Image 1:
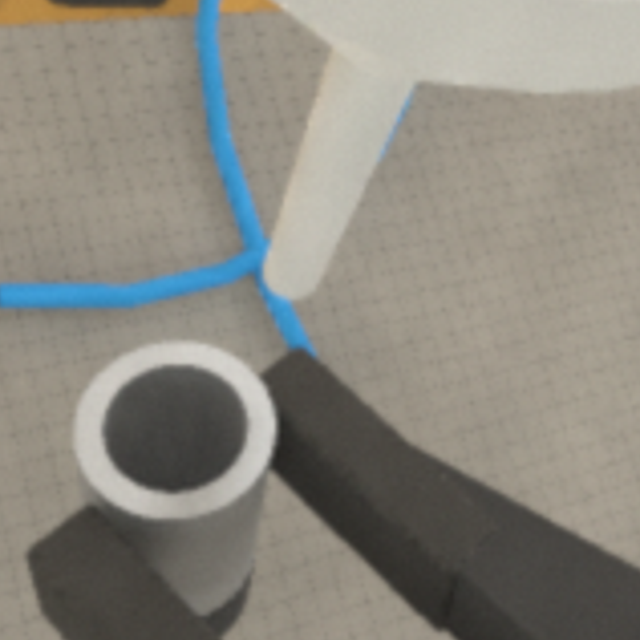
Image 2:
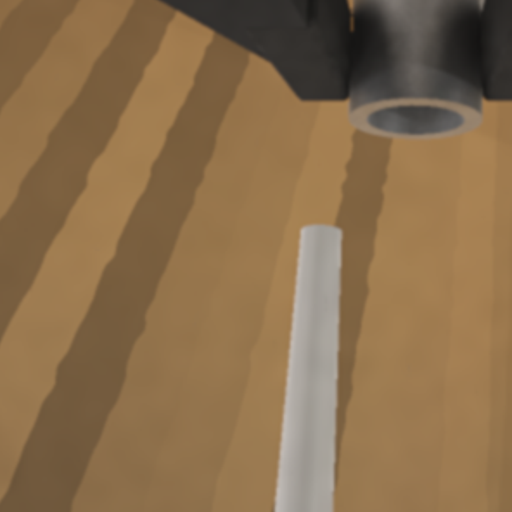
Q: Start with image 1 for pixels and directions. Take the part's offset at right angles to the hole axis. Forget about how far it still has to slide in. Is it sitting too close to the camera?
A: No

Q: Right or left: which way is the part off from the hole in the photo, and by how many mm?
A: Right, 12 mm

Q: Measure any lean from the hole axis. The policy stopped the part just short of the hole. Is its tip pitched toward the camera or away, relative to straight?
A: Its tip is pitched away from the camera.

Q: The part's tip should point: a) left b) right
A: b

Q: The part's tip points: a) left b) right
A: a

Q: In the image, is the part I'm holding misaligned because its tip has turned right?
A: No
